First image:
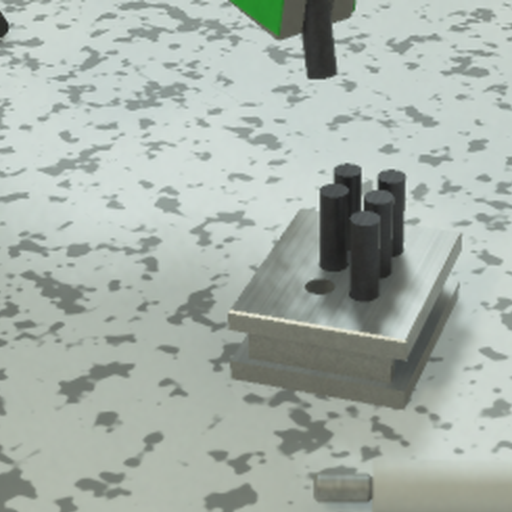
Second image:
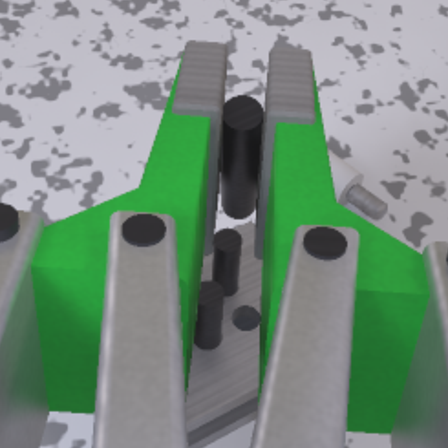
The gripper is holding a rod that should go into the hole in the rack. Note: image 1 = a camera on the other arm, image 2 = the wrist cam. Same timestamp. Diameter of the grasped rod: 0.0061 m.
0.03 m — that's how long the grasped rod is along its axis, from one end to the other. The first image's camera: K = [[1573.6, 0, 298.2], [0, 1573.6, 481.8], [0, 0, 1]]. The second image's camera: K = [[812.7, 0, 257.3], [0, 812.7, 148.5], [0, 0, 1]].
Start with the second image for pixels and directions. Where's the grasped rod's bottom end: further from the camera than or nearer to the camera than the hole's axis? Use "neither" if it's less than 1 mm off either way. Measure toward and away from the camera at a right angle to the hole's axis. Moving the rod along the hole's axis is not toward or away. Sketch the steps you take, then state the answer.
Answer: The second image: tip at (238, 204), hole at (246, 318)
The first image: tip at (322, 75), hole at (319, 286)
Let g be the gap along the axis, d the offset away from the second image's camera, and s the offset to the right in the second image
s ≈ -3.5 mm
In the second image it looks 19.4 mm out along the axis: 0.51 g + 0.86 d + 0.02 s = 19.4
In the first image it looks 40.5 mm out along the axis: 0.86 g - 0.4 d - 0.31 s = 40.5
Solving: g = 44.2 mm, d = -3.6 mm
So: nearer

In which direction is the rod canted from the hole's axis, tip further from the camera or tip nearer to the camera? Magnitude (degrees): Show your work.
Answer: Tip at (238, 204)
20 mm back along its center line: (241, 146)
If it were straight, that would be at (244, 125)
The difference has a component of 19.1 px nearer to the camera
At about 4.69 px/mm, that's 19.1 / 4.69 = 4.1 mm
Its rear end leans asin(4.1 / 20) = 12° that way, so its tip points further from the camera
So: further, 12 degrees
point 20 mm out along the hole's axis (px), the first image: (319, 200)
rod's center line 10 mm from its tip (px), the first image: (316, 23)
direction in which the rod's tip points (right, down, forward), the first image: [0.13, 0.87, 0.47]
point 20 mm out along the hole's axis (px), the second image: (251, 266)
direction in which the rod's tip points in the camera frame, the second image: [-0.04, 0.51, 0.86]
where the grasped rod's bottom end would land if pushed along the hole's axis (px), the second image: (228, 330)
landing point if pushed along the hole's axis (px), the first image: (322, 274)
